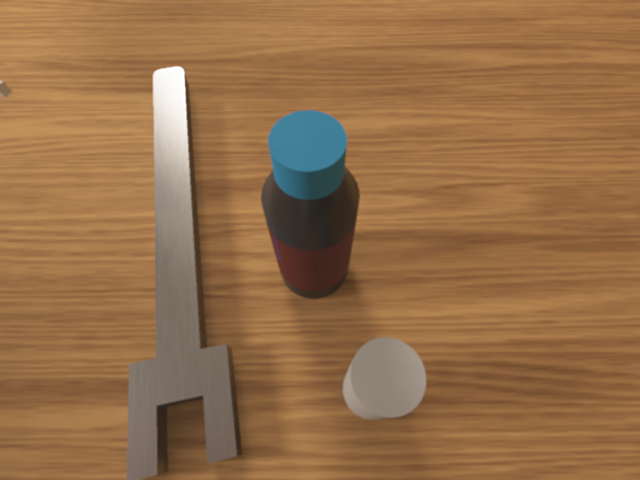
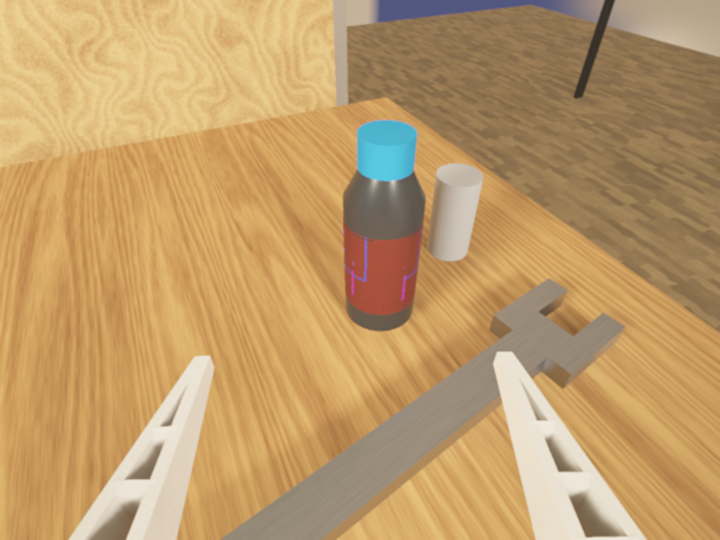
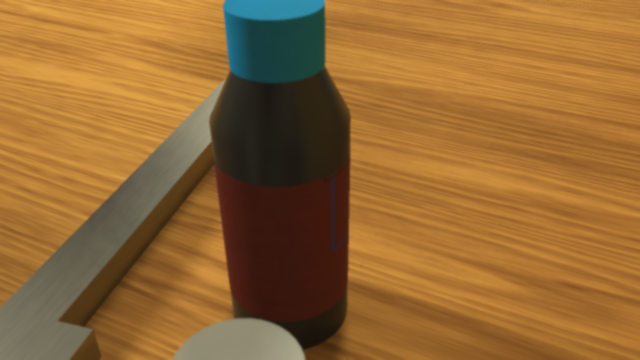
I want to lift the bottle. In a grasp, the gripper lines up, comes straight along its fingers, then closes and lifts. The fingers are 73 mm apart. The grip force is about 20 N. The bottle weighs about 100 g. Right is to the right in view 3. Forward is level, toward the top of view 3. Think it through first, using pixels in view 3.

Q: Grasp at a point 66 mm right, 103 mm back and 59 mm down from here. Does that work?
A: Open fingertips: (195, 225) and (370, 149)
Their height above the table: 52 mm
Way in: clear.
The fingers overlap it by 18 mm from their tips.
Width at the pads: 41 mm
Once gripped, the pads press on it about 15° from head-on.
Weight: about 100 g
Center of mass: (284, 196)
The pads can hold that.
Answer: Yes.
